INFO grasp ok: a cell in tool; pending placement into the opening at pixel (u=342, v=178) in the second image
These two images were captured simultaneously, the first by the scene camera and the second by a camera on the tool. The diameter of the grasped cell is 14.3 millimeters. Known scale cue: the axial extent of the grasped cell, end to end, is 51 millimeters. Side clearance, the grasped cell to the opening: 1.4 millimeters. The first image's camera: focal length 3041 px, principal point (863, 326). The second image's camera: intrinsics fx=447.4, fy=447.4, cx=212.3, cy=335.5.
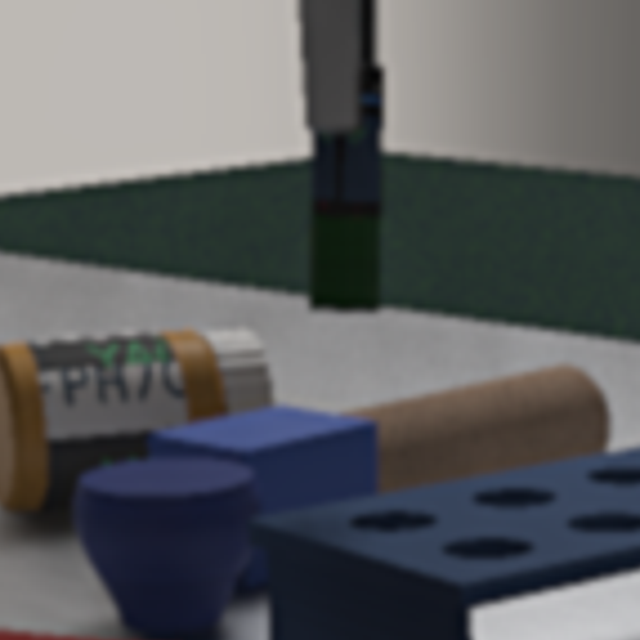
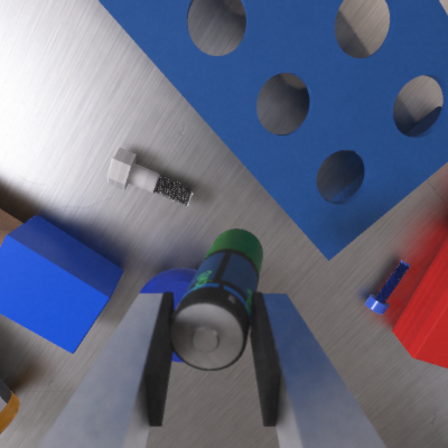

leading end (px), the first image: (343, 312)
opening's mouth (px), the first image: (393, 521)
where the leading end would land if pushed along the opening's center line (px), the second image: (232, 222)

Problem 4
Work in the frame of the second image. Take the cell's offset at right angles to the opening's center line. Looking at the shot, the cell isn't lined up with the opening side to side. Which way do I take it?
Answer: Right

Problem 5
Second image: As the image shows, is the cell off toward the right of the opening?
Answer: No

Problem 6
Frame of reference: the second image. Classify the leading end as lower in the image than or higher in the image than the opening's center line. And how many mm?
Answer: lower, 14.4 mm

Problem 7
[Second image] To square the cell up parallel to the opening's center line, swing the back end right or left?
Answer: right

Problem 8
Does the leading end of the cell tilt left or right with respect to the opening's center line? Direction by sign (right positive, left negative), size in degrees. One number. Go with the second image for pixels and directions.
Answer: 9.0
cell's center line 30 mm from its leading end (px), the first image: (347, 163)
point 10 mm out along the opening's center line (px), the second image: (351, 183)
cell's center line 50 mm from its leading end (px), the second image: (206, 337)
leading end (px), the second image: (237, 254)
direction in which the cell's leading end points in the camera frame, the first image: [-0.03, 1.00, 0.01]
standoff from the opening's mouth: 34.8 mm
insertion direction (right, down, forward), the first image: [-0.01, 0.99, 0.17]
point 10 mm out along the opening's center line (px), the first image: (392, 470)
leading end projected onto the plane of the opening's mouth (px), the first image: (347, 480)

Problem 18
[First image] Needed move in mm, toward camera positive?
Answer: 37.6 mm

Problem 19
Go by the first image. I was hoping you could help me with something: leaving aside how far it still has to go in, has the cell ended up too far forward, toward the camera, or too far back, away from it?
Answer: back
